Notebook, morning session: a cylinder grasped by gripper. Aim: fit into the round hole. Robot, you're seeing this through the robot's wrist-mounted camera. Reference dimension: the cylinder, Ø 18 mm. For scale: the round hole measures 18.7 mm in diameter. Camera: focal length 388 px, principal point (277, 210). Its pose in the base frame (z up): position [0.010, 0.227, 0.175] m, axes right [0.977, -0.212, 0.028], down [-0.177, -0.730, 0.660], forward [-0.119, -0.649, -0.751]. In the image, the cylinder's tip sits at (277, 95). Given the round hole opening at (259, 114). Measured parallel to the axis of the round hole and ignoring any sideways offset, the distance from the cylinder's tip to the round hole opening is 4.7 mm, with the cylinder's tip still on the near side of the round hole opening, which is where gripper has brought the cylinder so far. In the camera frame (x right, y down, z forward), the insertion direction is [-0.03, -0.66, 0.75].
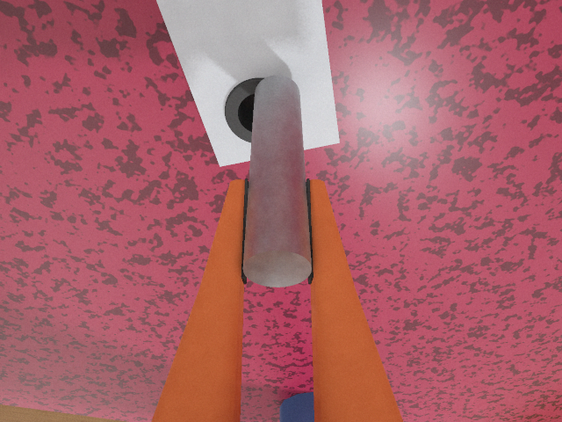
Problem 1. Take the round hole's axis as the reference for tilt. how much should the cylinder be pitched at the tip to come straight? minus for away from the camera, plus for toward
-8°
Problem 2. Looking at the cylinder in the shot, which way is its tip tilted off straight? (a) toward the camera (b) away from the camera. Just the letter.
a
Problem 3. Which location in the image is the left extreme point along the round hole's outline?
(237, 114)
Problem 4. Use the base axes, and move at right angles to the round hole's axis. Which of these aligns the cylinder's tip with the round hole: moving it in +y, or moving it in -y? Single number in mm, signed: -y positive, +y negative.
8.5
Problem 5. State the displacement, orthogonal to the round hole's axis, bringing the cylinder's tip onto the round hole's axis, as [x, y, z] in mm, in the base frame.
[-9.2, -8.5, 0.0]
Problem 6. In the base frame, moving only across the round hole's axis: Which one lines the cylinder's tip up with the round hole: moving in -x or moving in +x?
-x
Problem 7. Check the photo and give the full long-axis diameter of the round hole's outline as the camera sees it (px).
44 px
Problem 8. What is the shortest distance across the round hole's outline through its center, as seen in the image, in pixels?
40 px
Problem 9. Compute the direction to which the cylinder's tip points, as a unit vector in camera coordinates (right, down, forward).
[0.00, -0.76, 0.65]
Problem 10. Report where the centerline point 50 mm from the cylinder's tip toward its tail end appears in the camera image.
(277, 186)
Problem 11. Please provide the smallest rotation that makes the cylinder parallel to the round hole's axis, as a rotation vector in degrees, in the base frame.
[-8, 3, 0]
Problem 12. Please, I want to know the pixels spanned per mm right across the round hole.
2.4
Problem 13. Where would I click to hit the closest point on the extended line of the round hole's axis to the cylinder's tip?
(259, 119)
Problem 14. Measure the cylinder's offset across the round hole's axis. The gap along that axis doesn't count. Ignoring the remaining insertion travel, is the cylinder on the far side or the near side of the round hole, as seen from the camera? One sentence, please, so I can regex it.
It is on the near side.
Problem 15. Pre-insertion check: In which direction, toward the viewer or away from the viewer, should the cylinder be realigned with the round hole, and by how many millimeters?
Away from the viewer, 10.2 mm
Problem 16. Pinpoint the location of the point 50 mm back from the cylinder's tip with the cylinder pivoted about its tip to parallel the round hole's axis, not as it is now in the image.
(282, 168)
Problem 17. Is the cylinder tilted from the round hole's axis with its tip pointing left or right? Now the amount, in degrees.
Right, 2°
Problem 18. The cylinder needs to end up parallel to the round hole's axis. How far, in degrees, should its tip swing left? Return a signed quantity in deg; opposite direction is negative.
2
